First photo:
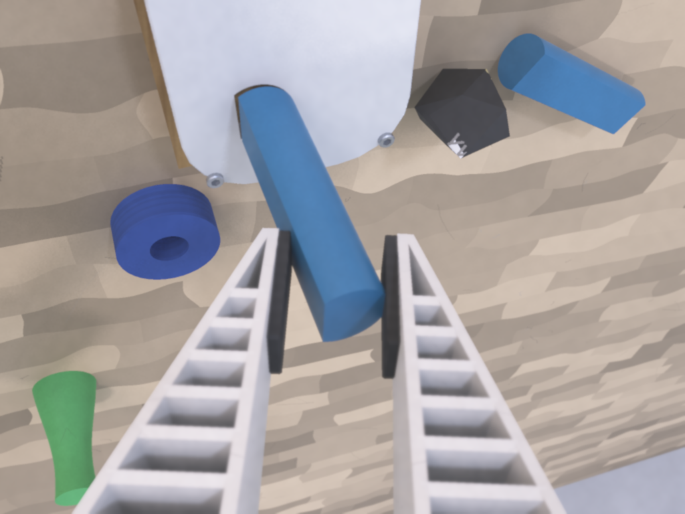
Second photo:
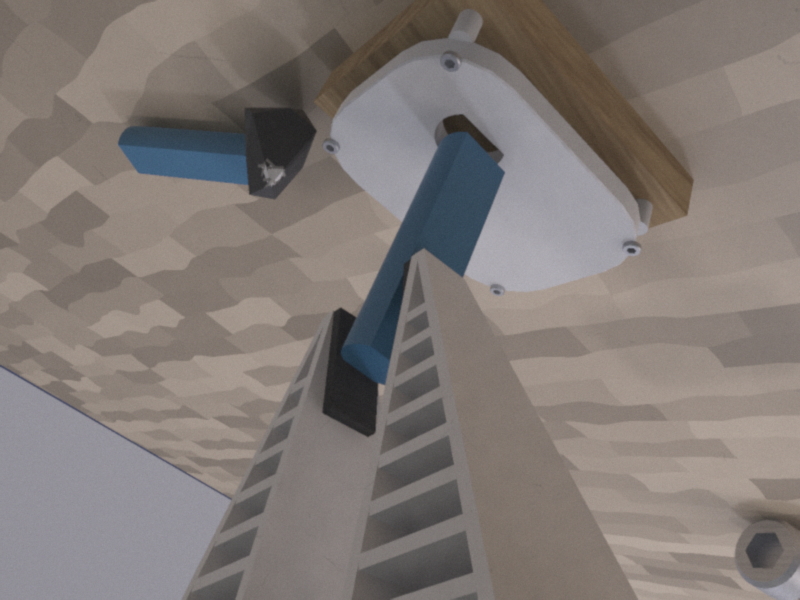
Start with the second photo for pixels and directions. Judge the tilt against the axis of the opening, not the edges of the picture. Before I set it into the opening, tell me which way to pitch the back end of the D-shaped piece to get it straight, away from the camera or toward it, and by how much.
Toward the camera by 2°

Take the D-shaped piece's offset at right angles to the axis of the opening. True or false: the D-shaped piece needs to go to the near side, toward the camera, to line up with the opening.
True

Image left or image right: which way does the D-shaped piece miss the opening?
Image right

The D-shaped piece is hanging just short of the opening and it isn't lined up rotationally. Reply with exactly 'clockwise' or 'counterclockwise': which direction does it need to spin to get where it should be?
counterclockwise

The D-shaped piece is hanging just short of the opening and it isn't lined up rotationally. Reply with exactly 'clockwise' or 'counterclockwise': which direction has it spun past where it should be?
clockwise
